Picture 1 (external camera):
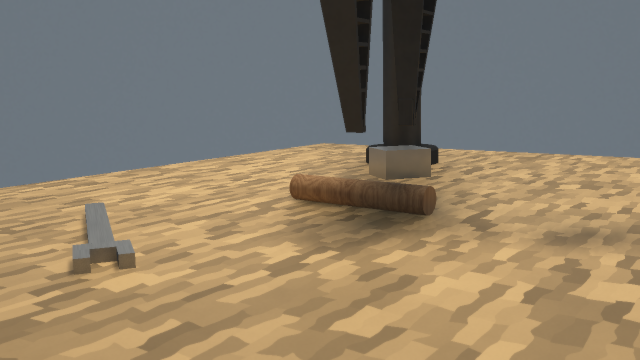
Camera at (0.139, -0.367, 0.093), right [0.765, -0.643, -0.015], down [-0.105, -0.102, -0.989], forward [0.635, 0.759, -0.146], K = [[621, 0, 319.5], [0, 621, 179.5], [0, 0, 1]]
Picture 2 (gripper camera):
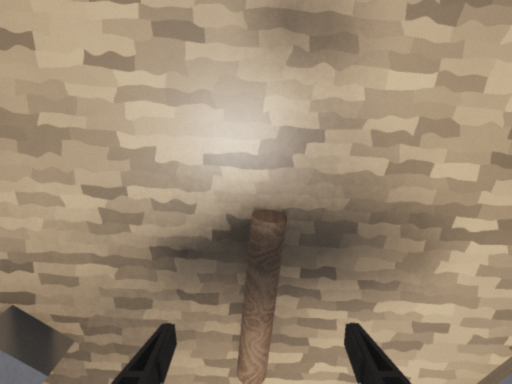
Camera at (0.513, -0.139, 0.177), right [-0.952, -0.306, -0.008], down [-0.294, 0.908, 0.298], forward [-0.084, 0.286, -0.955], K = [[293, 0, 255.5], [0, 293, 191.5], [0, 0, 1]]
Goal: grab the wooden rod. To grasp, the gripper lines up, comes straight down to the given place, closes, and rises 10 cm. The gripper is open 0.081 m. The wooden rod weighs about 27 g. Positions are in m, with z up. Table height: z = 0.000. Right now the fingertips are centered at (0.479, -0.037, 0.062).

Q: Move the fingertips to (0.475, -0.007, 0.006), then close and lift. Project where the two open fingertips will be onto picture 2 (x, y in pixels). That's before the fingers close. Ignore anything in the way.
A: (193, 307) and (309, 306)

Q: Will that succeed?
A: Yes

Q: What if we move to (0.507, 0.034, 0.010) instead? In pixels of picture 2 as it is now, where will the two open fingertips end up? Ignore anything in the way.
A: (134, 345) and (248, 345)

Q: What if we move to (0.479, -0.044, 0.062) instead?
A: (179, 323) and (349, 322)

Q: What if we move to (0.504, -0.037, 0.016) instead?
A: (157, 268) and (286, 267)

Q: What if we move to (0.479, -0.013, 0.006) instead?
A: (189, 299) and (307, 298)

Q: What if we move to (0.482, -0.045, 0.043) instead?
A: (182, 294) and (334, 293)

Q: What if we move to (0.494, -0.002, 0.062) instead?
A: (131, 379) and (289, 379)
